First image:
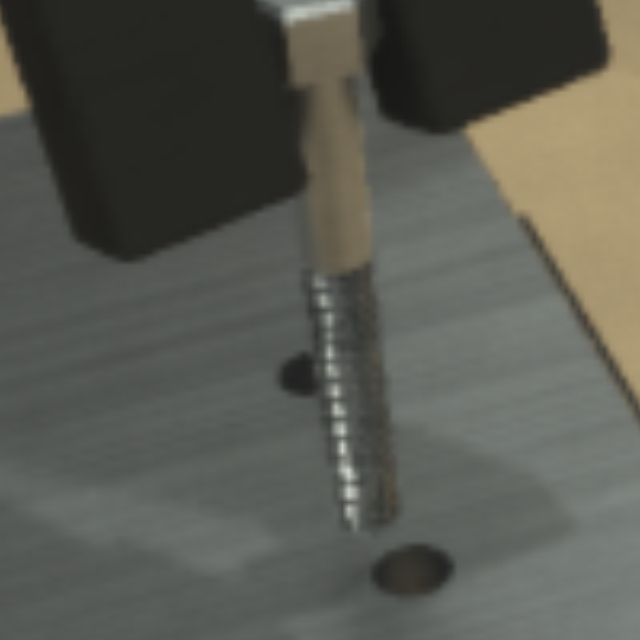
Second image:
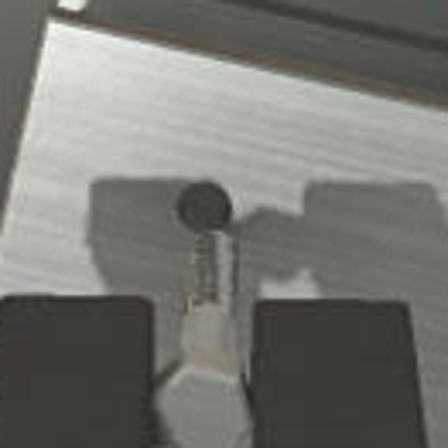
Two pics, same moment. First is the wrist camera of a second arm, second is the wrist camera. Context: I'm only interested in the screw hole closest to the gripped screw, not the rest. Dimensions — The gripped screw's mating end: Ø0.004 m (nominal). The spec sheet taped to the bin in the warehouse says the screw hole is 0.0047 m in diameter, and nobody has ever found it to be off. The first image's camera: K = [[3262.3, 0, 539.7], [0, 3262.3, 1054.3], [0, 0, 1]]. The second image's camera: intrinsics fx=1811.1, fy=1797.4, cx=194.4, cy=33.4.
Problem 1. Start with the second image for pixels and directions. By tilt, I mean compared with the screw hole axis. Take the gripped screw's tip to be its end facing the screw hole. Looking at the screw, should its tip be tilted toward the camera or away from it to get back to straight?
toward
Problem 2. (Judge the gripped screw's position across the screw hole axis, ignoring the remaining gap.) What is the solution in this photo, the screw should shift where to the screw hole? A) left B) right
A
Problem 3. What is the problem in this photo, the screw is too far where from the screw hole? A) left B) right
B
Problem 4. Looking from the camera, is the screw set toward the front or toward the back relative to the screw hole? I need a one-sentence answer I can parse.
It is set toward the back.
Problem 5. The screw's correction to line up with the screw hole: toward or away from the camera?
Toward
